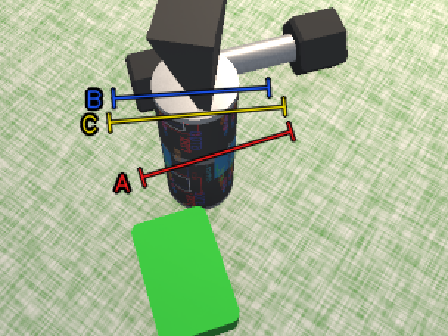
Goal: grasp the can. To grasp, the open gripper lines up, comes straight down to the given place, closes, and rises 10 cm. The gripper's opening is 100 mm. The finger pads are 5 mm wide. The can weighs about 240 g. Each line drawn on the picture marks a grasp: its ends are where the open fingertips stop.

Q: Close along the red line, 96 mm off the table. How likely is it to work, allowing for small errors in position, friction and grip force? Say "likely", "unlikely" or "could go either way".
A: unlikely
